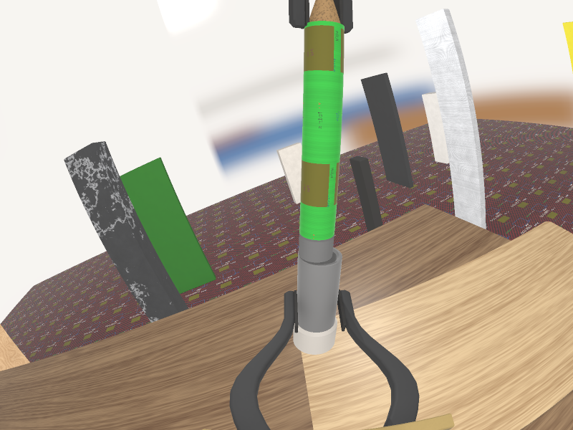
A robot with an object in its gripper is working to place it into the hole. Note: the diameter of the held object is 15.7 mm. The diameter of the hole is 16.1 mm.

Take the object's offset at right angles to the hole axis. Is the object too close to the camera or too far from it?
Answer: Too close
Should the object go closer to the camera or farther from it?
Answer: Farther
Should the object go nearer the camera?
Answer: No
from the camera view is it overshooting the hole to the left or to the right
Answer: to the left
